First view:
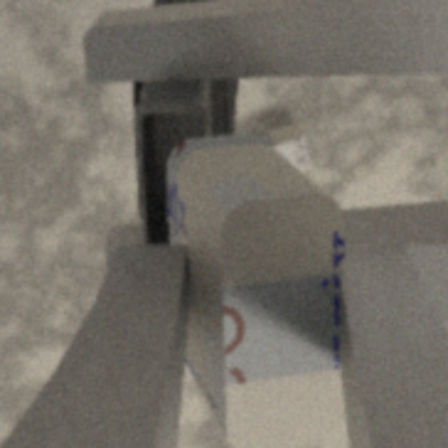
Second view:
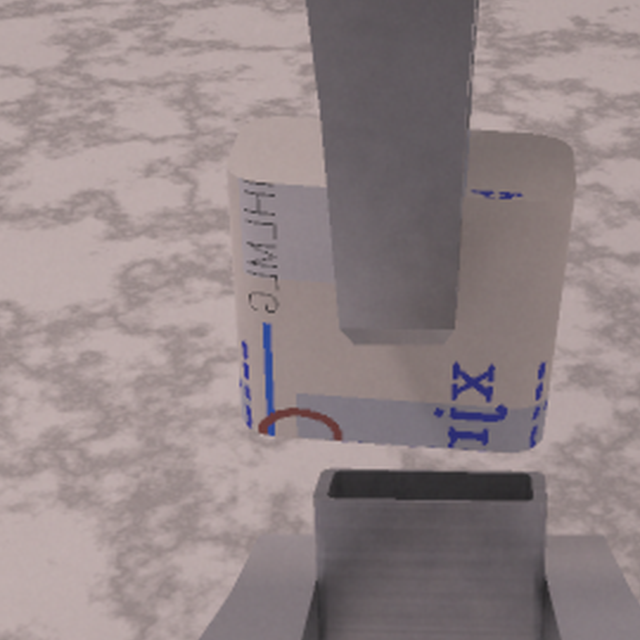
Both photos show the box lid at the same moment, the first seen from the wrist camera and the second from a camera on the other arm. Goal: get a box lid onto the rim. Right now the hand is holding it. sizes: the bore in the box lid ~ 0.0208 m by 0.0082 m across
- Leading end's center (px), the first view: (222, 247)
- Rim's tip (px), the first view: (173, 191)
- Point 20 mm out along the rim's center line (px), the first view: (160, 270)
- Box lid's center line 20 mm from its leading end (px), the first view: (282, 323)
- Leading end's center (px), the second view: (395, 405)
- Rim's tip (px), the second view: (431, 485)
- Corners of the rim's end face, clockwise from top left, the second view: (321, 468), (544, 471), (548, 504), (311, 500)
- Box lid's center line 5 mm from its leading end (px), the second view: (397, 352)
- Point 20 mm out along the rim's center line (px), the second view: (430, 254)
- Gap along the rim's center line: 9 mm
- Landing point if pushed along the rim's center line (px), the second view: (396, 510)
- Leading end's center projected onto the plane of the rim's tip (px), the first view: (224, 213)

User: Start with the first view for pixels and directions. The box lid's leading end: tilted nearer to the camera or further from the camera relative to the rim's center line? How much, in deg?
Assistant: Further, 6°

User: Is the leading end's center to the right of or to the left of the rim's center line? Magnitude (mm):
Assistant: Right, 6 mm

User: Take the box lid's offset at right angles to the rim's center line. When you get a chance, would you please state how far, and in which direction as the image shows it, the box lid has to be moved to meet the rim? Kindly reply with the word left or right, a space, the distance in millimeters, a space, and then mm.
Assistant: left 6 mm

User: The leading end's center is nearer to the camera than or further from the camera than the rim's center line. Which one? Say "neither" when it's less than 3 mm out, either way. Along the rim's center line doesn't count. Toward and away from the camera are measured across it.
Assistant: neither

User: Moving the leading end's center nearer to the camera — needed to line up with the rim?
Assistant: Yes

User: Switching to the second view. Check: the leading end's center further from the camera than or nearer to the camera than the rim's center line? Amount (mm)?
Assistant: Nearer, 5 mm

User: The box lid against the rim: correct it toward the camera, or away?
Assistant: away

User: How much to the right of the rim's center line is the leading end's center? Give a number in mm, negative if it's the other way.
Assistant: -3

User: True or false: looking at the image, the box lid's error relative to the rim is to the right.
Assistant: False
